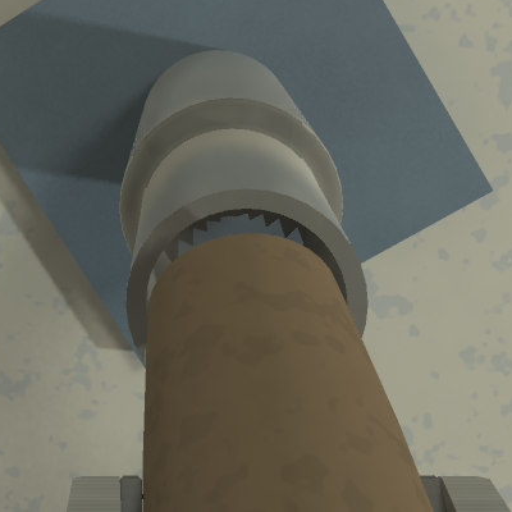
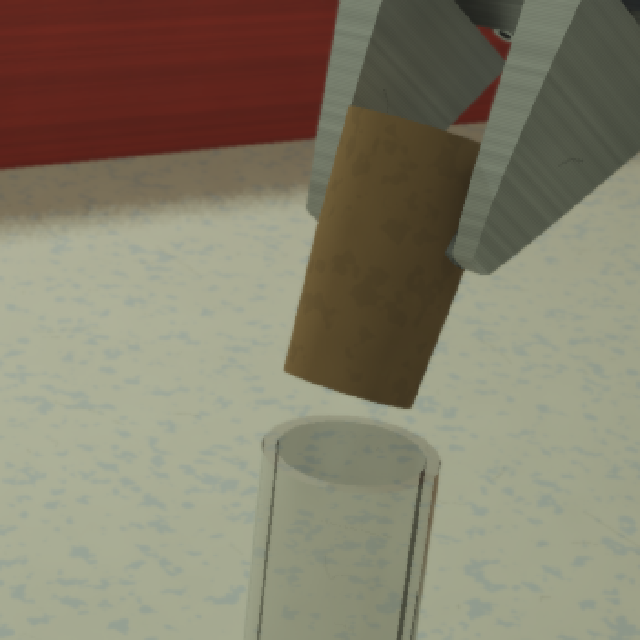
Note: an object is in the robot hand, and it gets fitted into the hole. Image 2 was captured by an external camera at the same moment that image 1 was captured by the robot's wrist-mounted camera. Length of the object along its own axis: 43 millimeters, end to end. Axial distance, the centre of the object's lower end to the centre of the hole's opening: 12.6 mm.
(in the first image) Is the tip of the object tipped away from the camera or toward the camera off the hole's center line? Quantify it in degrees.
toward, 21°
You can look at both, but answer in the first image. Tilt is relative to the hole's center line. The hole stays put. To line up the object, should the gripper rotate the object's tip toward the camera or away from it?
Rotate the tip 21° away from the camera.
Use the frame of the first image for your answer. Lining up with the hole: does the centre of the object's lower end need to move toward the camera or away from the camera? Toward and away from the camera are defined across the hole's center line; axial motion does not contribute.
away
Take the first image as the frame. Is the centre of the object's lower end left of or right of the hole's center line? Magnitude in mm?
left, 0.4 mm
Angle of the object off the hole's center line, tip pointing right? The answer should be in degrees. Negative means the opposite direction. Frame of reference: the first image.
-1
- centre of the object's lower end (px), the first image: (243, 311)
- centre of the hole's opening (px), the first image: (245, 305)
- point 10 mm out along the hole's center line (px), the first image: (250, 334)
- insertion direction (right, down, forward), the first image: [0.09, -0.20, 0.98]
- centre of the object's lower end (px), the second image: (347, 389)
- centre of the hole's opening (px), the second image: (351, 452)
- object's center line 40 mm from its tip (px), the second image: (421, 146)
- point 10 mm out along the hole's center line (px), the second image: (358, 396)
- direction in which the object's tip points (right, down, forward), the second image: [-0.29, 0.95, 0.11]
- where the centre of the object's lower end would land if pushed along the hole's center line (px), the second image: (339, 460)
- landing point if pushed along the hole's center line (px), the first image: (238, 276)
